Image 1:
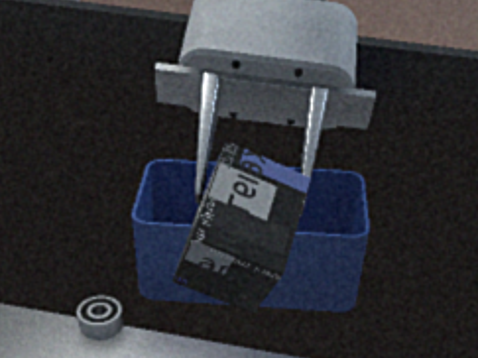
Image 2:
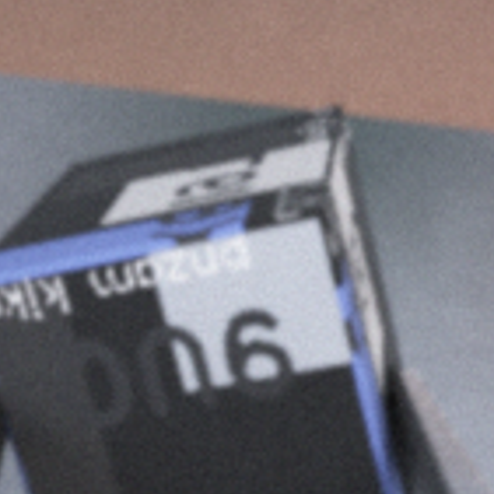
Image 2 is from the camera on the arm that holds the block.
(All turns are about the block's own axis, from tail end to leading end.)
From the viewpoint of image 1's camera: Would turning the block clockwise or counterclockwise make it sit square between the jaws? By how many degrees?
Counterclockwise, 15°
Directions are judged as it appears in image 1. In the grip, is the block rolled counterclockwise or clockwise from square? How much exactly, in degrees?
Clockwise, 15°
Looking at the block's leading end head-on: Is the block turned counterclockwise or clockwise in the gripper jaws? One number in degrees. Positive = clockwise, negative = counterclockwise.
+15
